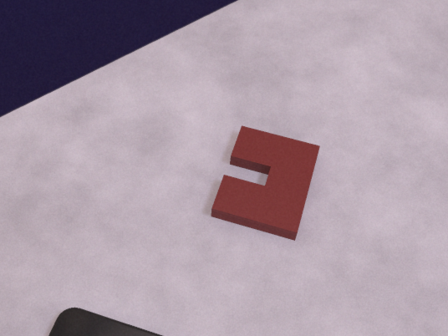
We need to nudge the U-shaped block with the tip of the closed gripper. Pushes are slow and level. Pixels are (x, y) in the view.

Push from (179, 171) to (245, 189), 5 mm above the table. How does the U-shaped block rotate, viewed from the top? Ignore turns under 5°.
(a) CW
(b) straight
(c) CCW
c

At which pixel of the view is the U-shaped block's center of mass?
(269, 181)
